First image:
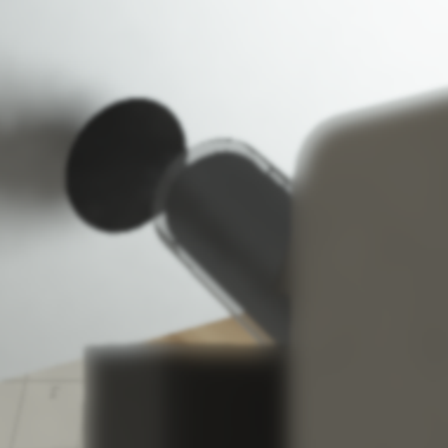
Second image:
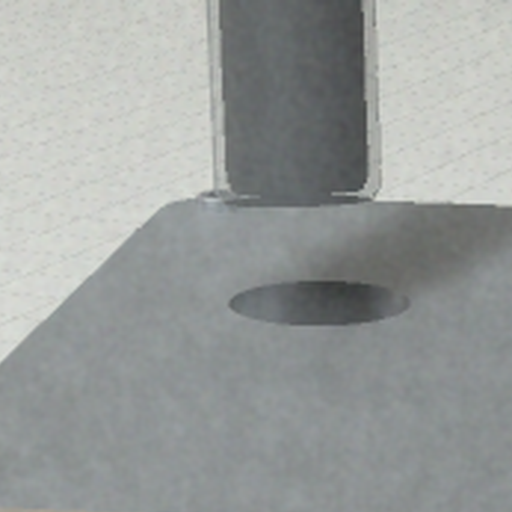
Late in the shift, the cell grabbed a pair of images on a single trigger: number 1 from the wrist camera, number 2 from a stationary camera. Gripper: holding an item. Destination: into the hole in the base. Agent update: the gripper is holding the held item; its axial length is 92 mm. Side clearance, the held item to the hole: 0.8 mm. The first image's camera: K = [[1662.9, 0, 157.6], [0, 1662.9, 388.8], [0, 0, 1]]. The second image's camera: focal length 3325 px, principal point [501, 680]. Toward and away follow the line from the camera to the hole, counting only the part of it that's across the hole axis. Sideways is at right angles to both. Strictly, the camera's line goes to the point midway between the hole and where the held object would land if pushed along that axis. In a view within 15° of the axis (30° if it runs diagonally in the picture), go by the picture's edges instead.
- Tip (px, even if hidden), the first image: [208, 196]
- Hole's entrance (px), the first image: [127, 166]
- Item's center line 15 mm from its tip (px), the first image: [274, 257]
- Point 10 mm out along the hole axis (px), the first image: [177, 197]
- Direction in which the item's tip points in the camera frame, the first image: [-0.40, -0.49, 0.78]
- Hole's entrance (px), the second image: [320, 302]
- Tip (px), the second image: [298, 201]
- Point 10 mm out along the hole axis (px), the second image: [318, 185]
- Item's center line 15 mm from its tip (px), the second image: [291, 14]
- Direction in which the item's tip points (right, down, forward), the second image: [0.02, 0.98, 0.22]
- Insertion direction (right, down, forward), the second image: [-0.01, 0.94, 0.35]
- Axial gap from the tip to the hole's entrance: 9.5 mm
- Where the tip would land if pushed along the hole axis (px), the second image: [299, 314]
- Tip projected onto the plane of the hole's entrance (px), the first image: [160, 167]
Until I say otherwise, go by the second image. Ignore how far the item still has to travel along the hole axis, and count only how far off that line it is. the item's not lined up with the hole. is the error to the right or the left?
to the left
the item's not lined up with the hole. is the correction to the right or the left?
to the right
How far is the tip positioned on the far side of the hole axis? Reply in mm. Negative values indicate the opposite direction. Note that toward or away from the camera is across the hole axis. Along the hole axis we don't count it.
-3.9
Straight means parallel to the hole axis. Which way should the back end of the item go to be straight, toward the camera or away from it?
Toward the camera, by 8°.
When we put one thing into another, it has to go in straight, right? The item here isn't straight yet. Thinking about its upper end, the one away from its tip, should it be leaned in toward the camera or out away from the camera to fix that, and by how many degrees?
In toward the camera, 8 degrees.
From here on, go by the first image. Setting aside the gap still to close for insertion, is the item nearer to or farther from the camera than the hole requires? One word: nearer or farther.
farther
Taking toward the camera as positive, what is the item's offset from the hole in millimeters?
-3.9 mm
